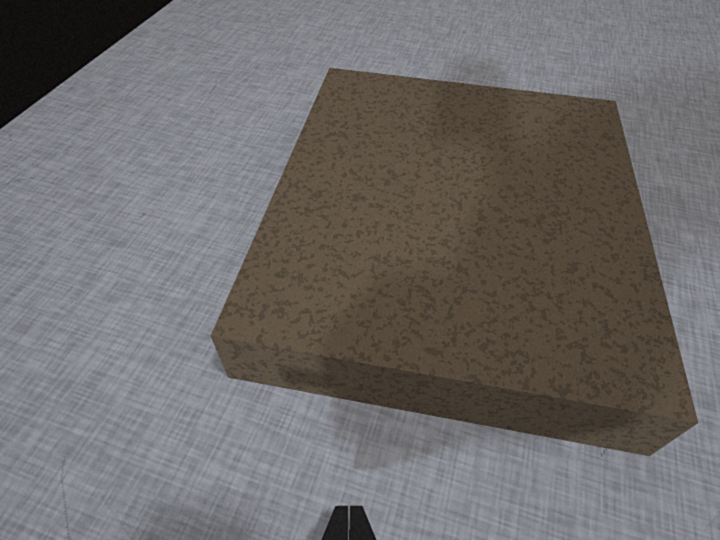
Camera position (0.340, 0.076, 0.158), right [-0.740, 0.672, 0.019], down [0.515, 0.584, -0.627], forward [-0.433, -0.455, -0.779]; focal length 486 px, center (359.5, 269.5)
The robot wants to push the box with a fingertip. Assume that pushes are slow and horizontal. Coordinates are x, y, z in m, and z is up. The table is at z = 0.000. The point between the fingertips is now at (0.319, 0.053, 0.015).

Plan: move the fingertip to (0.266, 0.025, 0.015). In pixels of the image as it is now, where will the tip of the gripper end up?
(411, 335)

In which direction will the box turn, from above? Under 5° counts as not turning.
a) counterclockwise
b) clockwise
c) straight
c

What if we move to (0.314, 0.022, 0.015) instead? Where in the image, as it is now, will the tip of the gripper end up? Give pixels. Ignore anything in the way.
(293, 416)
